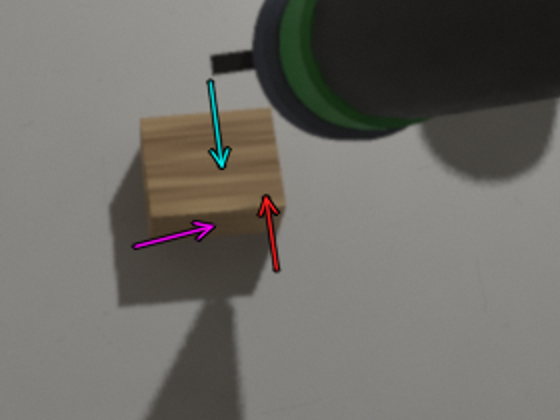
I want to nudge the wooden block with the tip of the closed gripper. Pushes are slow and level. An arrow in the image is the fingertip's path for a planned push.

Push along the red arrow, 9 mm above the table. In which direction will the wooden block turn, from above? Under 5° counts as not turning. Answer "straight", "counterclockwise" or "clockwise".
counterclockwise
